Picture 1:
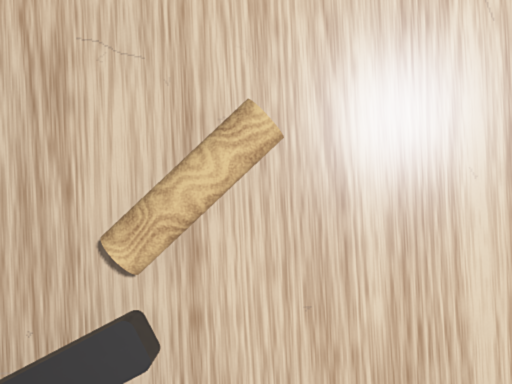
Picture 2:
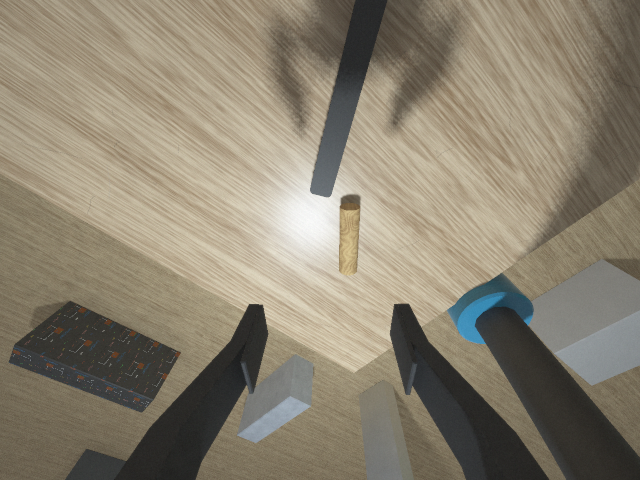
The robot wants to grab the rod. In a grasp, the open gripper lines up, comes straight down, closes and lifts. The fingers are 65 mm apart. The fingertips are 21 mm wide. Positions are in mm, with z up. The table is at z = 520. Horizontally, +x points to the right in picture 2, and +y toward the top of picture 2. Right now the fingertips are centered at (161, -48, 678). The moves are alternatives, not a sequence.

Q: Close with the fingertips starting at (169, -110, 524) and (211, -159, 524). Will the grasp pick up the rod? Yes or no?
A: No

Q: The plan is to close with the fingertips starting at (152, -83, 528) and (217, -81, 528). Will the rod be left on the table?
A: No

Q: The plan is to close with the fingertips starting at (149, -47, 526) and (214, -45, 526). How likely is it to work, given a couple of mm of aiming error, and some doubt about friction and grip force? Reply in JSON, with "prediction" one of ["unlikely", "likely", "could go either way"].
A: {"prediction": "likely"}

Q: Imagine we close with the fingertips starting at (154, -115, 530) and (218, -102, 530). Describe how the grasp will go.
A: It's held firmly, and lifts cleanly.
